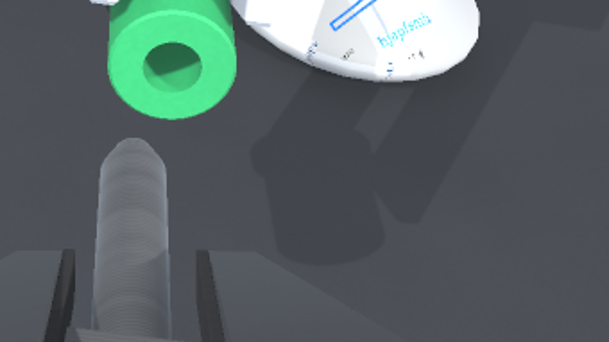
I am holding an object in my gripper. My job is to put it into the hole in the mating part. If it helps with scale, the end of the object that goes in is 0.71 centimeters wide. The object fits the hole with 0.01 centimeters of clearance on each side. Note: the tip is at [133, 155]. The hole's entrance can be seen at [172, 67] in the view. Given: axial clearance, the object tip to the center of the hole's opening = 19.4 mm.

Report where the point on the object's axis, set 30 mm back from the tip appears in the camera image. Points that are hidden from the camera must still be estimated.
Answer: [131, 320]
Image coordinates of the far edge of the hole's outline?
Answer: [172, 92]
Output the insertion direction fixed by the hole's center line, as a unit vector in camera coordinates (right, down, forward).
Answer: [-0.01, -0.44, 0.90]
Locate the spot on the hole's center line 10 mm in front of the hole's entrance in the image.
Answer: [173, 113]
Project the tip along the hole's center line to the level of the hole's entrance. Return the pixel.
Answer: [134, 60]
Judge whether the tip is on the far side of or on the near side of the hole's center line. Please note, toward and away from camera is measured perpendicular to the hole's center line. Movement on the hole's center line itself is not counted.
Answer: Near side
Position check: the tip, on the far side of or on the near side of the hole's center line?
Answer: Near side
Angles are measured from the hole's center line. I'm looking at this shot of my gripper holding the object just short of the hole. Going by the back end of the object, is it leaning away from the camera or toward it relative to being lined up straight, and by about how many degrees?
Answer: Toward the camera, 7°
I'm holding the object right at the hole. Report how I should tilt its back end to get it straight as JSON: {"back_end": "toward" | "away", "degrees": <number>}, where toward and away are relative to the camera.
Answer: {"back_end": "away", "degrees": 7}
